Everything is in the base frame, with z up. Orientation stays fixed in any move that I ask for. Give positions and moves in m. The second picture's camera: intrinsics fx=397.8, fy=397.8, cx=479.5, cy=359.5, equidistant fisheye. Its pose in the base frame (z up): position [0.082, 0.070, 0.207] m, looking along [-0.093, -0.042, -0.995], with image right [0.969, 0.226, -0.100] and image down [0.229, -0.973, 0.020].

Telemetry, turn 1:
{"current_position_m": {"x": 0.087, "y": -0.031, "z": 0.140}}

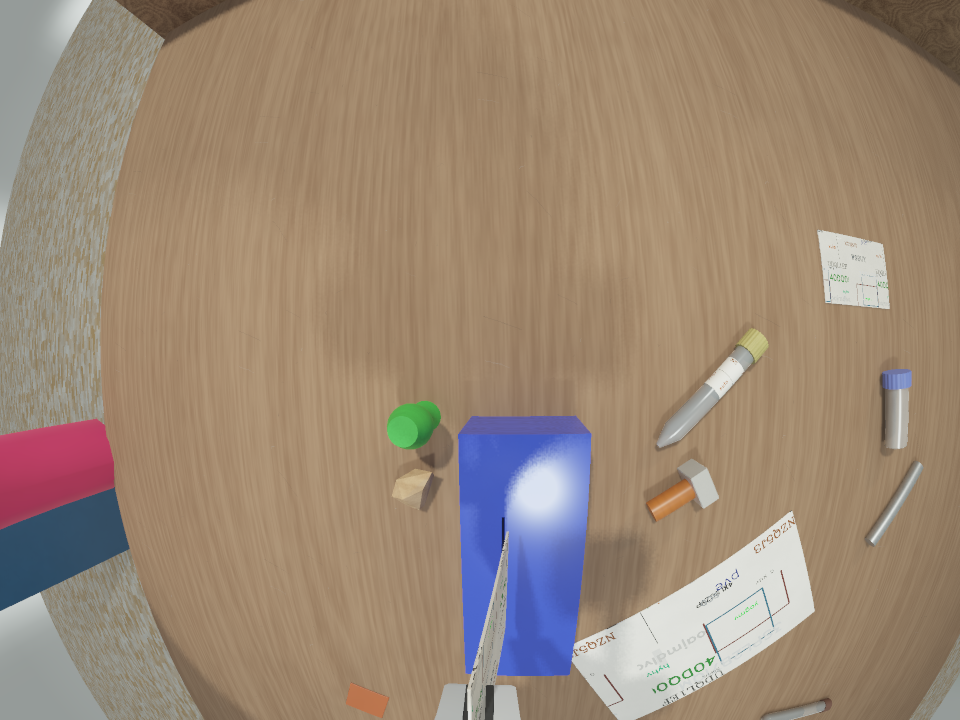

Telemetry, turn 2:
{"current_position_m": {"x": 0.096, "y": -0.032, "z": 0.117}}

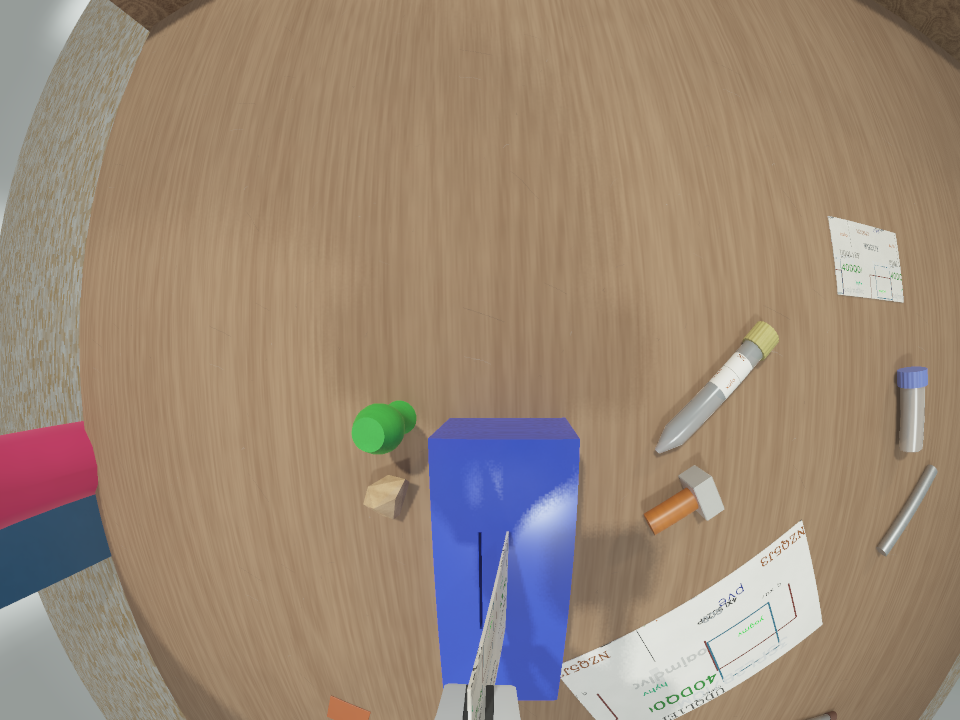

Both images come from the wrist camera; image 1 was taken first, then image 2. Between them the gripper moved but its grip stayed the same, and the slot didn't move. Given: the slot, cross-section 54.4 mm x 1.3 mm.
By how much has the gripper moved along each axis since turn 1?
{"x": 0.009, "y": -0.001, "z": -0.023}

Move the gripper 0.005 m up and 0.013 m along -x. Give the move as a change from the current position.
{"x": -0.013, "y": 0.000, "z": 0.005}
